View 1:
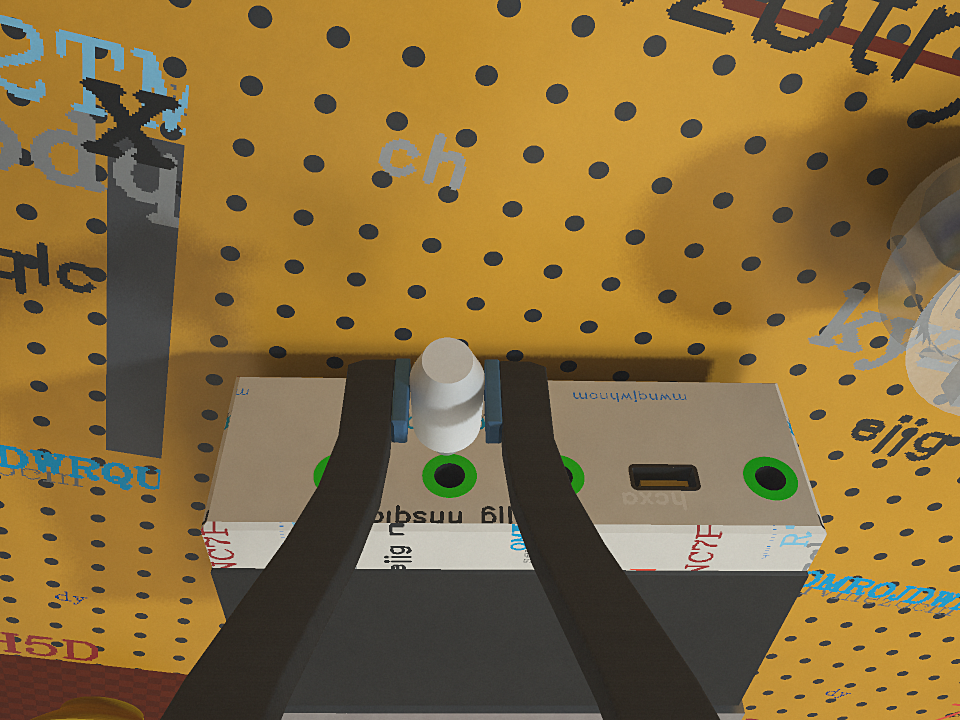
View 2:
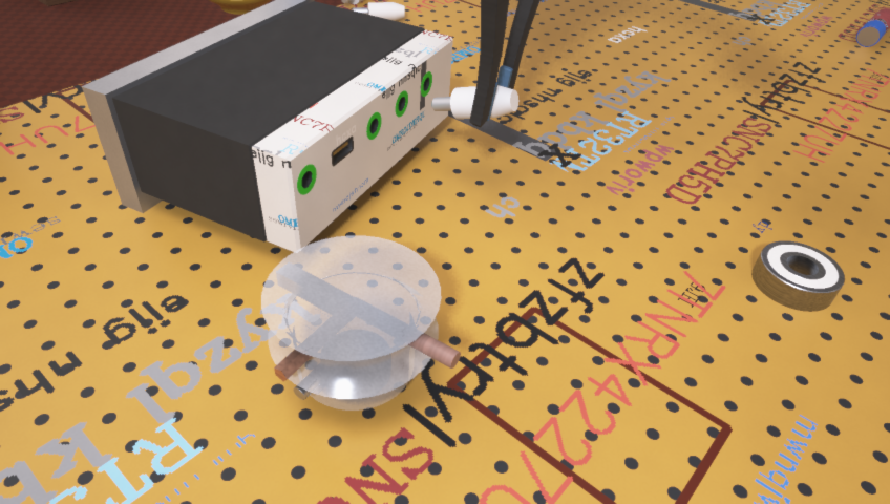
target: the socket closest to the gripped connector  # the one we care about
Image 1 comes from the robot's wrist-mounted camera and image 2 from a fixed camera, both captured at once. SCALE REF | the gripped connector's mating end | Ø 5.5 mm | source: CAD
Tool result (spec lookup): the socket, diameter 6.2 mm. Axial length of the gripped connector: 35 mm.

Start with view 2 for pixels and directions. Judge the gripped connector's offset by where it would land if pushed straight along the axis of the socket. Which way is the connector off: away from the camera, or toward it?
toward
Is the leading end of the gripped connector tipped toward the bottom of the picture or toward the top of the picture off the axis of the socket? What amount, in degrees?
down, 16 deg
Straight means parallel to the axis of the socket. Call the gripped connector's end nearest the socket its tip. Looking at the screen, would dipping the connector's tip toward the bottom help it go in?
No
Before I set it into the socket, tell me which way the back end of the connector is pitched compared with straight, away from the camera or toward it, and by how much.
Toward the camera by 9°
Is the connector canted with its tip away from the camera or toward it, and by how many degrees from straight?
Tip away from the camera, 9°
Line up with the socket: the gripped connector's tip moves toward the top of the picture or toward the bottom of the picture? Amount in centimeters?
down, 0.33 cm
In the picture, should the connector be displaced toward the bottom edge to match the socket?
Yes
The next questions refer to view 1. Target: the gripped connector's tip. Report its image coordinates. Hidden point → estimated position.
(446, 443)
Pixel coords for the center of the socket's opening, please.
(449, 475)
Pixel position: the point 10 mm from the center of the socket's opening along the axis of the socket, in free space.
(450, 443)
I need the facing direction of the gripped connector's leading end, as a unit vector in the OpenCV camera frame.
[-0.03, 0.45, 0.89]
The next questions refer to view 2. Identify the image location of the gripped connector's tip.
(433, 104)
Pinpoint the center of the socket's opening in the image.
(401, 103)
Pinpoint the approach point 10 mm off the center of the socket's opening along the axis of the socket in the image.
(423, 110)
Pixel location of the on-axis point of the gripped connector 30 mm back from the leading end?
(502, 101)
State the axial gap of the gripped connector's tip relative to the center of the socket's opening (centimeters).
1.44 cm
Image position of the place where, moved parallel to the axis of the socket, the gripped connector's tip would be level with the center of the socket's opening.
(402, 95)
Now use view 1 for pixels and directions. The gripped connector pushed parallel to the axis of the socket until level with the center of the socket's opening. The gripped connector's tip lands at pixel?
(445, 489)
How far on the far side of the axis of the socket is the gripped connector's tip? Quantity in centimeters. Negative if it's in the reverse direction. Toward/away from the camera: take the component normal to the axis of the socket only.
-0.34
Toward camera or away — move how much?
3.4 mm away from the camera.
